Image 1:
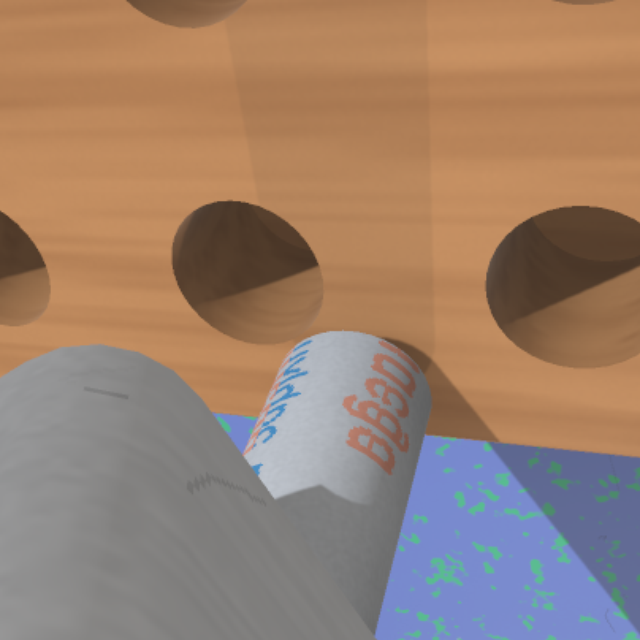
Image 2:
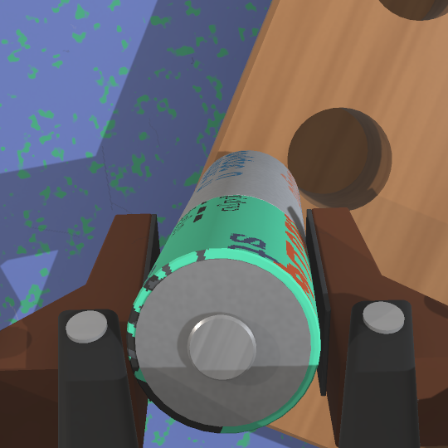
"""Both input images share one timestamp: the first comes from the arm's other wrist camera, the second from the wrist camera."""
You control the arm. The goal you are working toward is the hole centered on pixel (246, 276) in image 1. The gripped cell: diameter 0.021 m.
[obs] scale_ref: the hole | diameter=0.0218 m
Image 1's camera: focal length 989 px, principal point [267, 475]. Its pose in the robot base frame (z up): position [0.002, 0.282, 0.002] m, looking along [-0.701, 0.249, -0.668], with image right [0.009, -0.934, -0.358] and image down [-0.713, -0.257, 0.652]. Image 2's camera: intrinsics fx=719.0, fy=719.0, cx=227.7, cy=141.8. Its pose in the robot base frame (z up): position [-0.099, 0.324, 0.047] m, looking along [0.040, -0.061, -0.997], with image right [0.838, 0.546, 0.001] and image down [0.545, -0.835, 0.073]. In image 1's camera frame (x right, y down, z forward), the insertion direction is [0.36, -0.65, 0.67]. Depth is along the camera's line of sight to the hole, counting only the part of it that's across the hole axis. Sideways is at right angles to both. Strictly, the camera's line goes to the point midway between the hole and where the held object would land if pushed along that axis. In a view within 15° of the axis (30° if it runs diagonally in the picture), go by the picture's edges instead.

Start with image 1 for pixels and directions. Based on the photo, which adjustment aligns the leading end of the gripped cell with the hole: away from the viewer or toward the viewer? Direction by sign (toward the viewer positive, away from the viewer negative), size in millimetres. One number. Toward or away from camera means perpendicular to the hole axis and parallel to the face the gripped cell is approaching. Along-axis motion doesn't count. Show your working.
Tip at [354, 393], hole at [246, 276]
Gap along the axis ≈ 4.0 mm
Pushed straight in, it lands at [362, 375]
Its miss has a component of 23.5 px away from the viewer
Scale that way ≈ 5.76 px/mm
Offset = 23.5 / 5.76 = 4.1 mm
Answer: 4.1
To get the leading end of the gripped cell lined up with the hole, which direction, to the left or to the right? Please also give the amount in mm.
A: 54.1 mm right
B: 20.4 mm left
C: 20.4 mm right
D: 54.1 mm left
B
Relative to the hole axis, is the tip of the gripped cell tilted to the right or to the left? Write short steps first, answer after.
Tip at [354, 393]
20 mm back along its center line: [318, 497]
If it were straight, that would be at [304, 491]
The difference has a component of 15.2 px to the right
At about 8.25 px/mm, that's 15.2 / 8.25 = 1.8 mm
Its tail end leans asin(1.8 / 20) = 5° that way, so its tip points to the left
Answer: left
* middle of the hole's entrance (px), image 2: [339, 159]
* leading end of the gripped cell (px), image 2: [247, 200]
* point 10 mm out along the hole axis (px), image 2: [347, 164]
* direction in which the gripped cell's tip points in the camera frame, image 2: [0.07, -0.14, 0.99]
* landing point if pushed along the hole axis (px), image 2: [247, 198]
